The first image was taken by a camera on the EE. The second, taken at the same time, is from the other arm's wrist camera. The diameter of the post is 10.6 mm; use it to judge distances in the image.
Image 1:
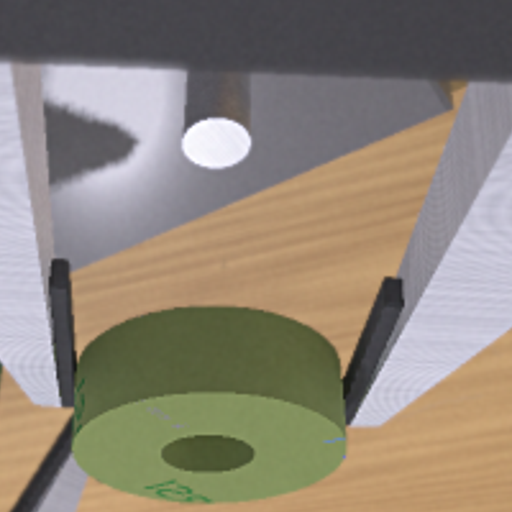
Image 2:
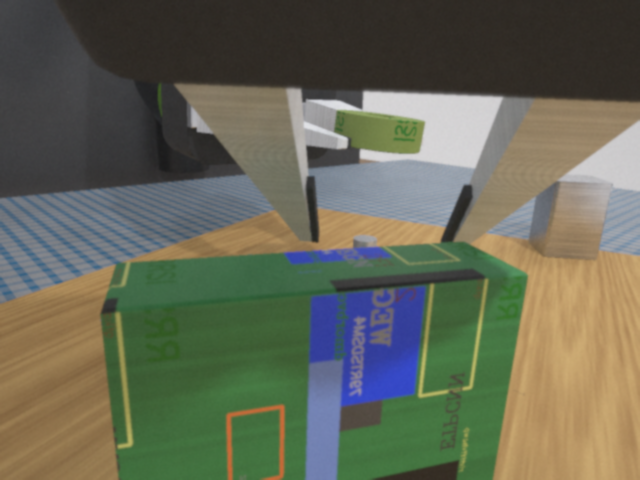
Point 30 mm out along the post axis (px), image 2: [369, 171]
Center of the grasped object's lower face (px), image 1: [206, 373]
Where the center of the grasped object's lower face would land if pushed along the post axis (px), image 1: [214, 157]

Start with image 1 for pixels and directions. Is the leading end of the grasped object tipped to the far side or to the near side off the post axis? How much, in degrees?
Near side, 5 degrees

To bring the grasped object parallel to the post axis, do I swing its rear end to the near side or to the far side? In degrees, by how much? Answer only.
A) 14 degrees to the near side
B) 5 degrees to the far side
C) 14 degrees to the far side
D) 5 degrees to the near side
D

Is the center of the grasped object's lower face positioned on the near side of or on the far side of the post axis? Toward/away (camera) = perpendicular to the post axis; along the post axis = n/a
Far side
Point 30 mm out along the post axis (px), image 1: [211, 296]
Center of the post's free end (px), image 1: [216, 143]
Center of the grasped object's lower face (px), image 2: [375, 145]
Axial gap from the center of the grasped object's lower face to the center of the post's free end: 41.3 mm
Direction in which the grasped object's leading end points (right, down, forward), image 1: [0.05, -0.89, 0.45]
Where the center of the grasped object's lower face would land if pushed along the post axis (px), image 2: [369, 240]
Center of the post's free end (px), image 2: [365, 238]
